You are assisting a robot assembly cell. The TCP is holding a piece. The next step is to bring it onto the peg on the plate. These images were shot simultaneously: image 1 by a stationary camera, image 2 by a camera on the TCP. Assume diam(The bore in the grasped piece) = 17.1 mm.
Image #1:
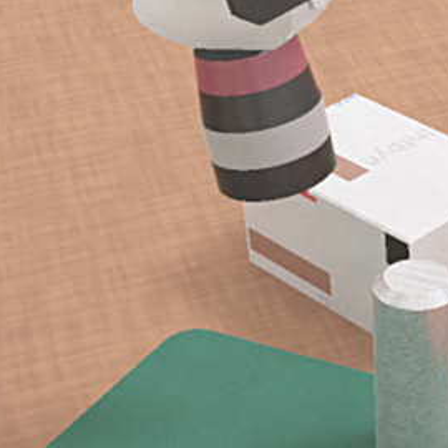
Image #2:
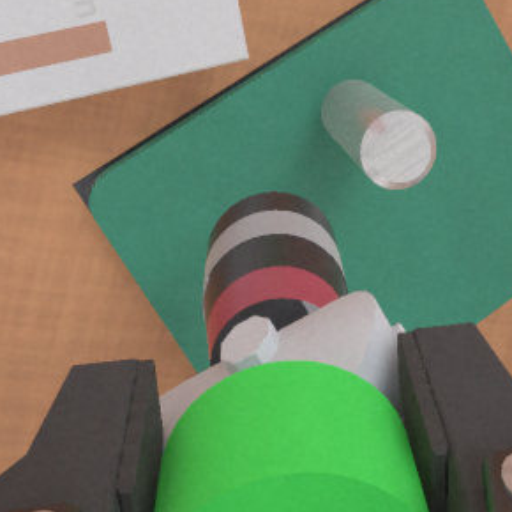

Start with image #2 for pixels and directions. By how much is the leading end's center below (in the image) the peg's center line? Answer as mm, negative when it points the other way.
11.9
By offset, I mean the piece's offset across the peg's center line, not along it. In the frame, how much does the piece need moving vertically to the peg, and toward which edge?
11.9 mm, toward the top edge
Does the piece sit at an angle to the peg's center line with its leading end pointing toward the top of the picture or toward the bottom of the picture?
up
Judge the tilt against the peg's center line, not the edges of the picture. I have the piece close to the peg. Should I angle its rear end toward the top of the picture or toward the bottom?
Top
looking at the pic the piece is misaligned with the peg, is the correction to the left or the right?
to the right
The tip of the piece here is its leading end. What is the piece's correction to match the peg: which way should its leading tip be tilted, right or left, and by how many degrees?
Left, 6.5 degrees
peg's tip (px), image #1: [416, 276]
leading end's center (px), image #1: [277, 173]
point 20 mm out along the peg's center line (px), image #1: [416, 175]
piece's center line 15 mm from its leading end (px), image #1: [259, 99]
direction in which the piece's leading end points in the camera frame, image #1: [0.17, 0.88, 0.45]
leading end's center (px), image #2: [272, 251]
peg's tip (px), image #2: [402, 152]
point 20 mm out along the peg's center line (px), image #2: [442, 186]
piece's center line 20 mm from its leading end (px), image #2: [277, 329]
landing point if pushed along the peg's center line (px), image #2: [262, 224]
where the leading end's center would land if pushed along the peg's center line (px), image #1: [280, 231]
